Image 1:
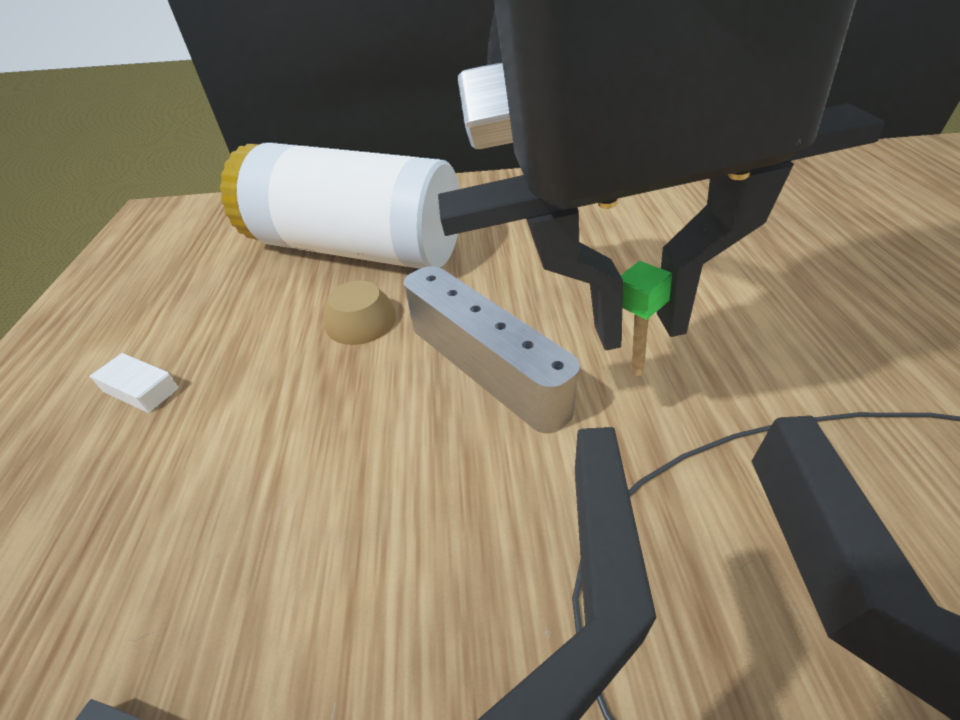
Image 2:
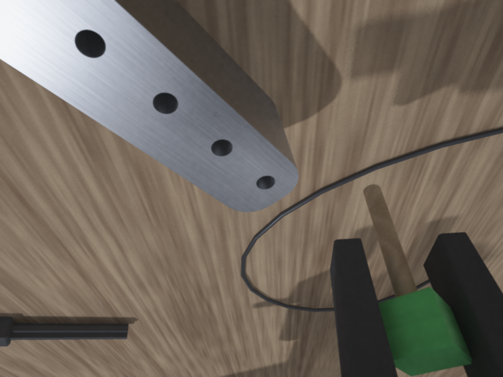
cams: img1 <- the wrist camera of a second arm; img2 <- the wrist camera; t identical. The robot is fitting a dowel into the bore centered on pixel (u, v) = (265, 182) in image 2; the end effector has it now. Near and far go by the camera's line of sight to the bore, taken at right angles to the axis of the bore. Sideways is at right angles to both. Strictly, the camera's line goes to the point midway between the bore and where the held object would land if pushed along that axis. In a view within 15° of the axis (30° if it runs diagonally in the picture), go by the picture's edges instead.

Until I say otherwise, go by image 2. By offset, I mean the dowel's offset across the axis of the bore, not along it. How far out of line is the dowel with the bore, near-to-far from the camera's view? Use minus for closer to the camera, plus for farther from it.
+17.9 mm
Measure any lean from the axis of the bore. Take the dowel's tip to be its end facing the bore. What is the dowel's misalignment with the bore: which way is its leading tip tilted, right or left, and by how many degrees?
Right, 7 degrees
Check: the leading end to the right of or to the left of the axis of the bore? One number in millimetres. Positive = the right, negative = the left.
+26.6
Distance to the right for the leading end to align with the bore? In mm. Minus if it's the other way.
-26.6
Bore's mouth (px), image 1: (557, 365)
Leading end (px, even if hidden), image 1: (637, 371)
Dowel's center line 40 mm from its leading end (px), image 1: (642, 293)
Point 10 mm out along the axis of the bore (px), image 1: (559, 347)
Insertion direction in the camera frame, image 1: [0.04, 0.71, 0.70]
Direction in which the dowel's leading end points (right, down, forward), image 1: [0.17, 0.70, 0.70]
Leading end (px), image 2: (371, 189)
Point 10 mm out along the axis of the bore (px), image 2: (272, 210)
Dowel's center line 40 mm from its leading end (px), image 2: (416, 324)
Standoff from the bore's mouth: 0.4 mm
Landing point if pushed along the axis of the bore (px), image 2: (370, 188)
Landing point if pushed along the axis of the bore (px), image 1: (637, 372)
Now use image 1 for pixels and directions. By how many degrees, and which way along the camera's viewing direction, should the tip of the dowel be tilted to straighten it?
3° toward the camera
